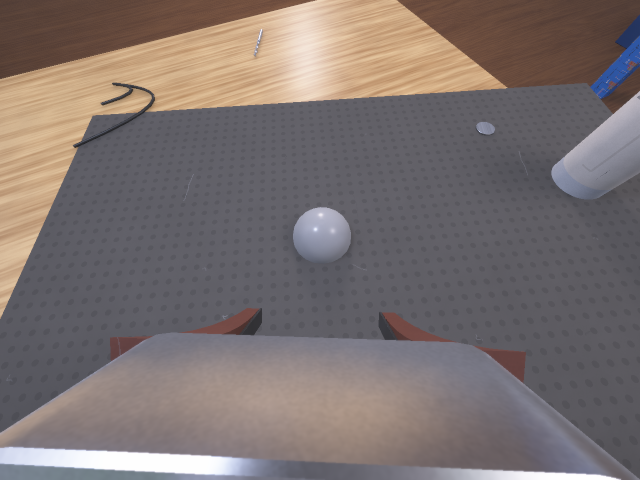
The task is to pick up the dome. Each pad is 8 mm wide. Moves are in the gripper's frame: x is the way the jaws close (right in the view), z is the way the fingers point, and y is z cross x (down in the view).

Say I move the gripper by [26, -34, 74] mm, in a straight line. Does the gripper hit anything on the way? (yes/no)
no

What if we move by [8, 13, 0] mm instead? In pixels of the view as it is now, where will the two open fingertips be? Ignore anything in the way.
[278, 341] and [394, 345]

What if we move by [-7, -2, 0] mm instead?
[249, 312] and [365, 315]
